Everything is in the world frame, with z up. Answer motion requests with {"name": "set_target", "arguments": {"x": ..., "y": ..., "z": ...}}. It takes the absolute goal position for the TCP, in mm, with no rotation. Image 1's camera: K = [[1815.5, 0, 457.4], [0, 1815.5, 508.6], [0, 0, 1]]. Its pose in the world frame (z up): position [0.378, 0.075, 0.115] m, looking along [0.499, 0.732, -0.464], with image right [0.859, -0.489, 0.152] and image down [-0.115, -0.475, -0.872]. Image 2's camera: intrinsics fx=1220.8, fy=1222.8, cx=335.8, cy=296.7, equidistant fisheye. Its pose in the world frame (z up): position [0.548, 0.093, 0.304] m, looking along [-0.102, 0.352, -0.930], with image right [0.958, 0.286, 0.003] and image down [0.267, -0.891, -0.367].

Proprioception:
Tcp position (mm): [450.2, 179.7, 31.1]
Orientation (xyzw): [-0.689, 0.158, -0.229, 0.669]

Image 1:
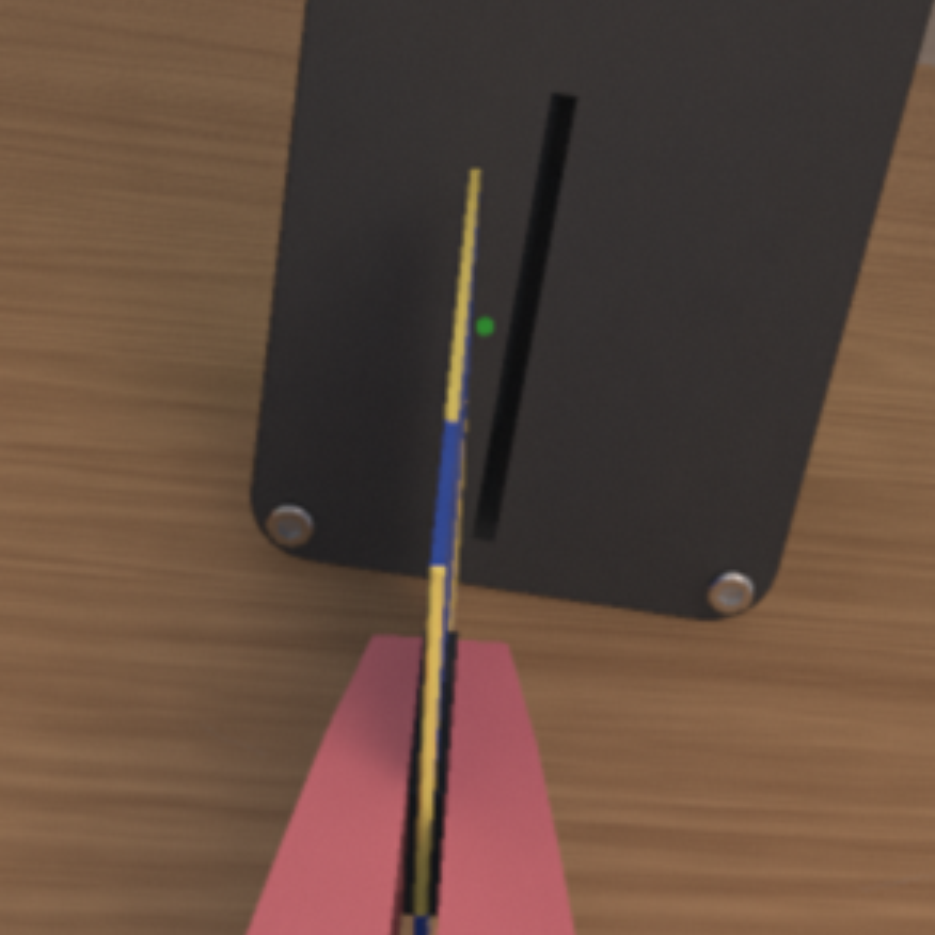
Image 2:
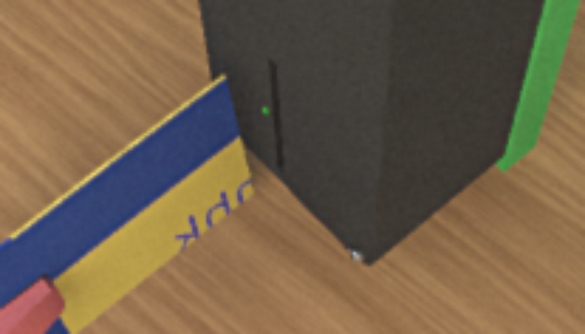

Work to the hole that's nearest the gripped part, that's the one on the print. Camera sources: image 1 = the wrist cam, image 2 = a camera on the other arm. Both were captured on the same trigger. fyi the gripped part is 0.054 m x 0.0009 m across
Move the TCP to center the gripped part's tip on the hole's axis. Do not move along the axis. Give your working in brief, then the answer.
Now at [450.2, 179.7, 31.1]
Move by [4.8, -3.0, 6.2]
x: 450.2 + 4.8 = 455.0
y: 179.7 - 3.0 = 176.7
z: 31.1 + 6.2 = 37.3
=> {"name": "set_target", "arguments": {"x": 455.0, "y": 176.7, "z": 37.3}}
